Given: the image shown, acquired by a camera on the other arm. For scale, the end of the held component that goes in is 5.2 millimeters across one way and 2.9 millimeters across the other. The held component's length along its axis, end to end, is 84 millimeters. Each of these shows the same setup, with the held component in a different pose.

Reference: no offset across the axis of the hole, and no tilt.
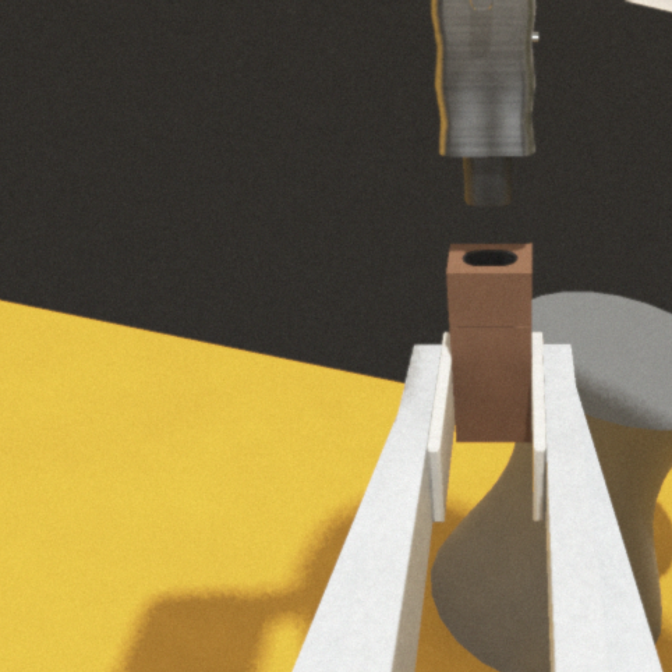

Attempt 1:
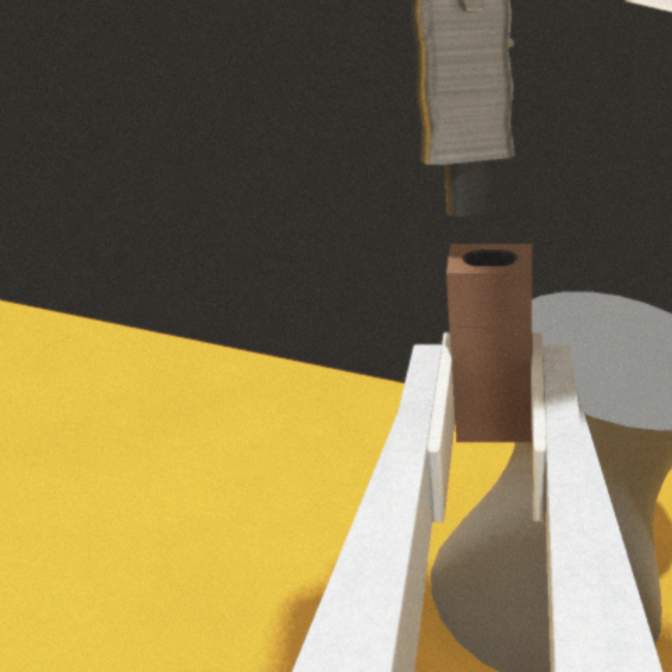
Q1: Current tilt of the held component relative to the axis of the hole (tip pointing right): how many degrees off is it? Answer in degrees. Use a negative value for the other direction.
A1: 0
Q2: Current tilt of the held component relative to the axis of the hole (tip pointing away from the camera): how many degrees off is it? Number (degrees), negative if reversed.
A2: -12
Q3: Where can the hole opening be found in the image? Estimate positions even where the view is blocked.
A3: (490, 258)
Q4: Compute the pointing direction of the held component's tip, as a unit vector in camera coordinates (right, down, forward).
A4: [0.02, 0.91, 0.40]

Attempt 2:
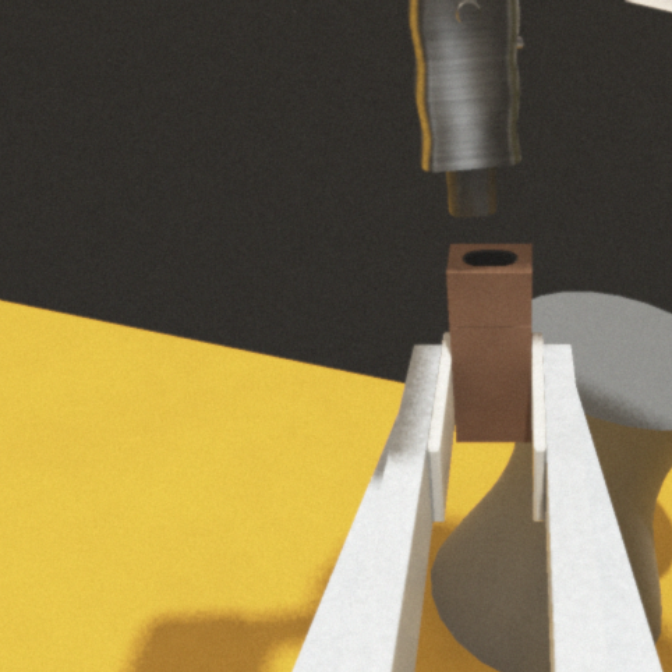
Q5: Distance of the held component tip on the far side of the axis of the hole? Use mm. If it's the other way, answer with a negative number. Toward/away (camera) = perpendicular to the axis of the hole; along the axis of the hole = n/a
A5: -3.8
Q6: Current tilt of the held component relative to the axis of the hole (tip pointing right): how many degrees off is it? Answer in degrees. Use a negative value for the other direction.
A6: 0
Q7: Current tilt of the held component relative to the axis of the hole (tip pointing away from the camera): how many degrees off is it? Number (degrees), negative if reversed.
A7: 5
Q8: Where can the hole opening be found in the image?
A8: (490, 258)
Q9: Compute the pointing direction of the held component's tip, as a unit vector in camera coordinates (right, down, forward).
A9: [0.01, 0.76, 0.66]

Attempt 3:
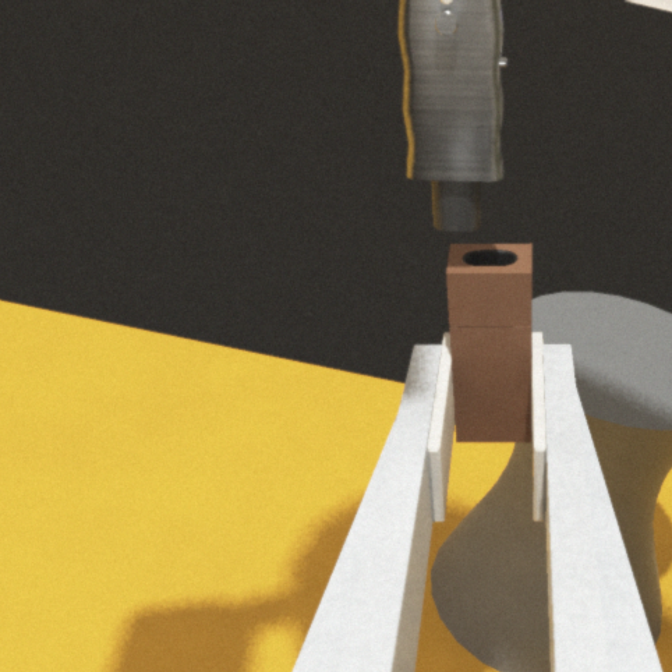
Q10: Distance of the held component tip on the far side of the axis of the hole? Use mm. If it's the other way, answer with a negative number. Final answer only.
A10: -2.1
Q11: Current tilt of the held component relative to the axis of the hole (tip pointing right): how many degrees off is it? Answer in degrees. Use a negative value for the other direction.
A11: -1
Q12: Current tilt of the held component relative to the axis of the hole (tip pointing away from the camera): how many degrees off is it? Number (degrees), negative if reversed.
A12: -2
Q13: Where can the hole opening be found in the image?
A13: (490, 258)
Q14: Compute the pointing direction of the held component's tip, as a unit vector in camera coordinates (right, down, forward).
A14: [-0.01, 0.84, 0.54]

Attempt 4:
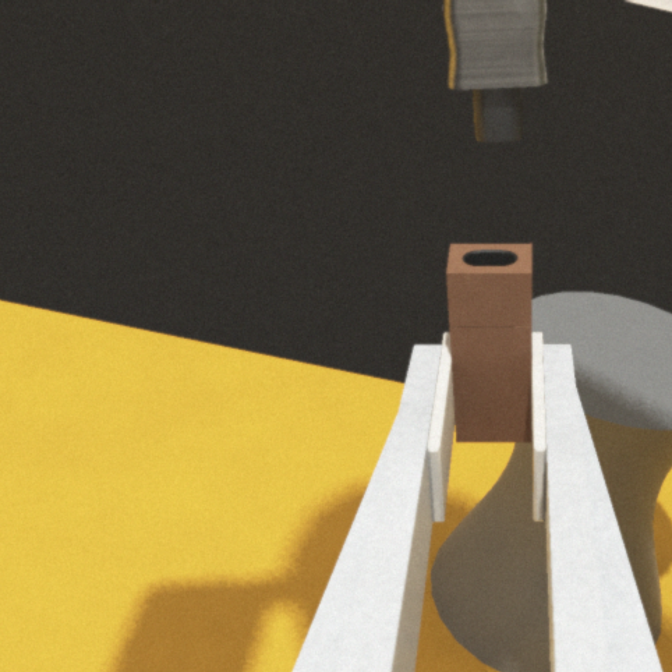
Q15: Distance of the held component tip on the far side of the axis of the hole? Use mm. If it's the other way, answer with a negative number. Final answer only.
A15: 1.5
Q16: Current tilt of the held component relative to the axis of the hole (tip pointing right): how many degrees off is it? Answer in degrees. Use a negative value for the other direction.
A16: 1
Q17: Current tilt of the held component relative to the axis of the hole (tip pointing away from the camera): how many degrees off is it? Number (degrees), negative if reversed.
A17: 0
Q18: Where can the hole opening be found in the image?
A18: (490, 258)
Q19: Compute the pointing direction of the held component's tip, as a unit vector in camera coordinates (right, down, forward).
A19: [0.02, 0.82, 0.57]

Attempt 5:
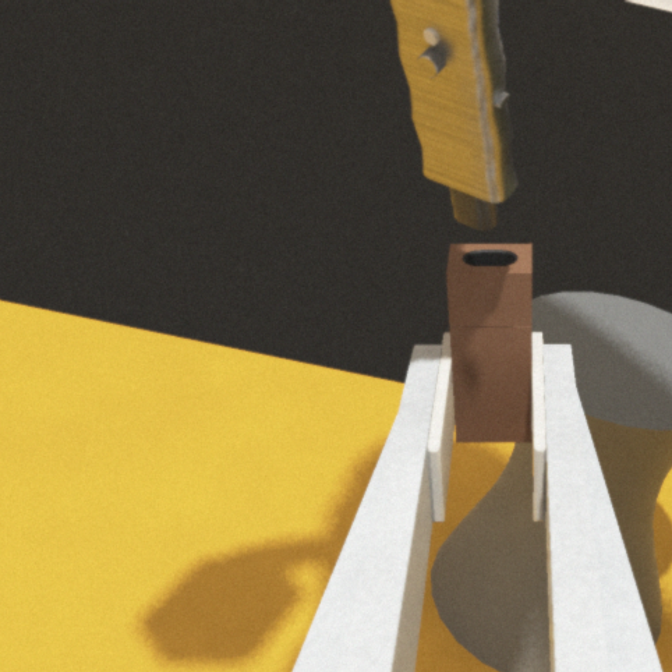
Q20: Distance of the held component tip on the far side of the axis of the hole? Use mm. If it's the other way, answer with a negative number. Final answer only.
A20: -2.7
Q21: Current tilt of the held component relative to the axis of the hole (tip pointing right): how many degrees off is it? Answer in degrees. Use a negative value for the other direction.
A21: 5
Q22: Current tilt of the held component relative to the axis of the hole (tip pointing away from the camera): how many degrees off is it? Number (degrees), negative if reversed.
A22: 20
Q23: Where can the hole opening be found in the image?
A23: (490, 258)
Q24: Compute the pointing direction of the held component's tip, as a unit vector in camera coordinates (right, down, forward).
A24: [0.07, 0.56, 0.83]

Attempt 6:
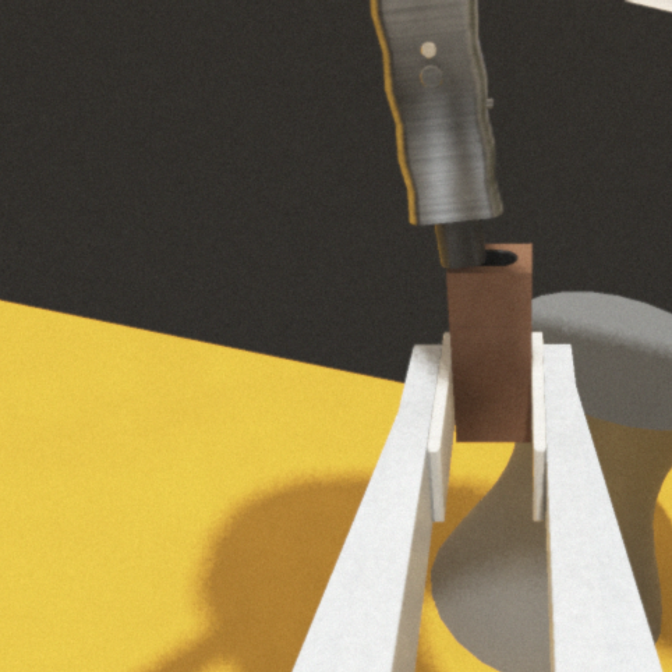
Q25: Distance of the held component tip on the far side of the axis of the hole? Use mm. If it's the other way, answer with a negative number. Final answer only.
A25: -1.5
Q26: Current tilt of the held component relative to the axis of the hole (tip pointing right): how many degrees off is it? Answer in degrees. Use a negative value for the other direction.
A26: 6
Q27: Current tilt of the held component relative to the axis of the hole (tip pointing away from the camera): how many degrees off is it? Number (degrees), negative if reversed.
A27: 0
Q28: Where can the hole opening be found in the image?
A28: (490, 258)
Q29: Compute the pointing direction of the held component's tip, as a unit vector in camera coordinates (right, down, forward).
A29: [0.10, 0.81, 0.57]

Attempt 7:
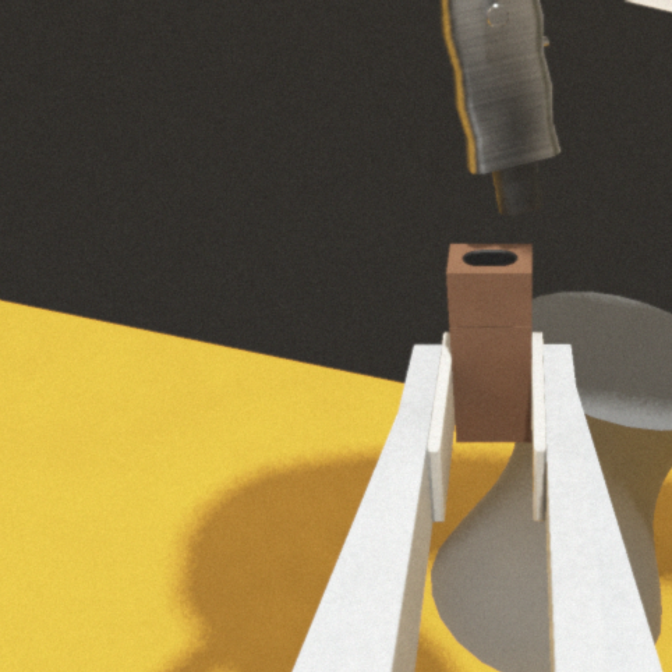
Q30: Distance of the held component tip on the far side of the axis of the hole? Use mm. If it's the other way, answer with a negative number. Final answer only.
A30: 2.3
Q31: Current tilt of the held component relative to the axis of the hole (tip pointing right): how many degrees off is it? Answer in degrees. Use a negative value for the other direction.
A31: 8
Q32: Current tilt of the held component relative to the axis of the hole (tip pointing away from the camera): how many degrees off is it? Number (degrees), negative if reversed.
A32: 0
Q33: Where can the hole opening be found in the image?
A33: (490, 258)
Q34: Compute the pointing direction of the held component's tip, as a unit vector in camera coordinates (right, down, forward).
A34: [0.14, 0.80, 0.58]
